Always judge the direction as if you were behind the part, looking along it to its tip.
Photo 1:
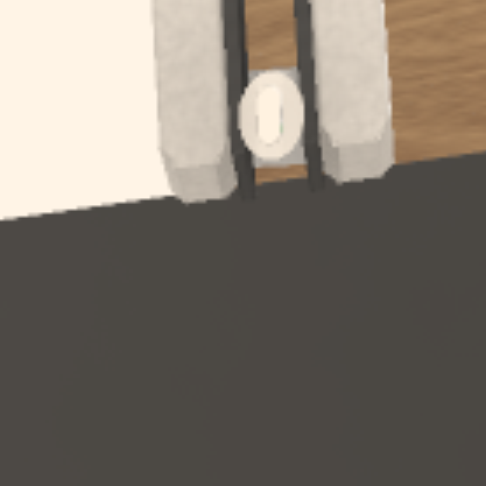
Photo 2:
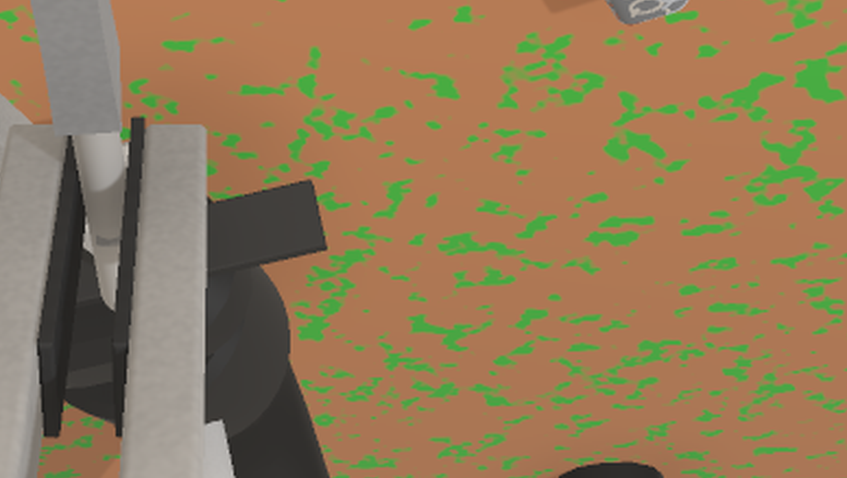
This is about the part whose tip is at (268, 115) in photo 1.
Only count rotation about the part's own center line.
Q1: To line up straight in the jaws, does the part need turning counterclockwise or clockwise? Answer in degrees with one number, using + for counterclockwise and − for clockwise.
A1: -4

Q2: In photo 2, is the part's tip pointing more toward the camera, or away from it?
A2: Away
